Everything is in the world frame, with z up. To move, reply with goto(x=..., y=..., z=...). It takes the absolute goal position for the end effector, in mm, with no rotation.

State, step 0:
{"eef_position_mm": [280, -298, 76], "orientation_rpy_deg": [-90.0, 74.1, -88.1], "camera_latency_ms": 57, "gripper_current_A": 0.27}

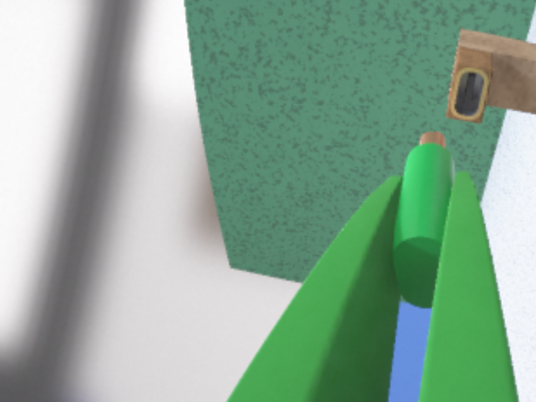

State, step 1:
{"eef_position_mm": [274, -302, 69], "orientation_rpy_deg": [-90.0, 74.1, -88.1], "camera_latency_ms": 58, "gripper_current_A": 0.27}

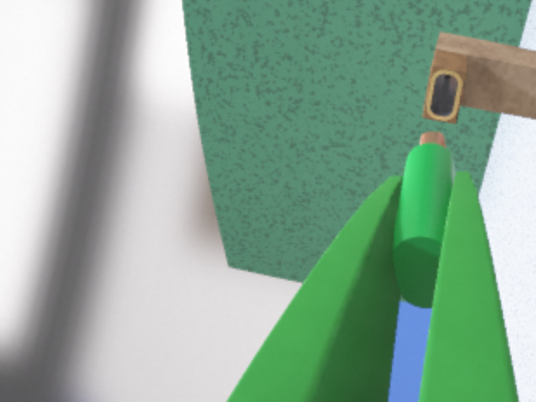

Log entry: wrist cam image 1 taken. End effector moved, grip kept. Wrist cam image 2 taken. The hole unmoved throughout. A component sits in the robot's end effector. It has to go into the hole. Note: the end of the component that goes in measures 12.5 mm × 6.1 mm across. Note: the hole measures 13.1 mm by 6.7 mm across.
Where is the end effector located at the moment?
[274, -302, 69]
